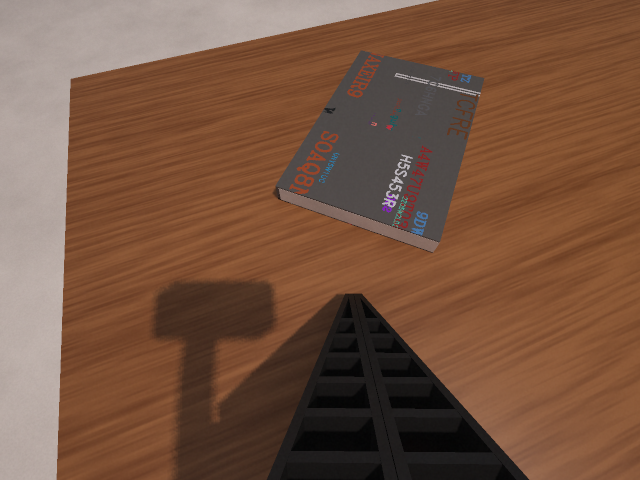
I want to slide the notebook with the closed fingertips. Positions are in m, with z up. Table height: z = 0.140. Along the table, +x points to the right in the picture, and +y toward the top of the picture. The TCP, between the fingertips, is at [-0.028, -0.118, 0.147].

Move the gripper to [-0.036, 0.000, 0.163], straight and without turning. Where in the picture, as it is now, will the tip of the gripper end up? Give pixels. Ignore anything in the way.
[332, 117]

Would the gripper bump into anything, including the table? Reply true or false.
true

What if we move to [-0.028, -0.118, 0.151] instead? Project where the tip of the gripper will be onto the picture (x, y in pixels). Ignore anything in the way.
[353, 304]

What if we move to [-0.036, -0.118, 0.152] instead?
[336, 303]
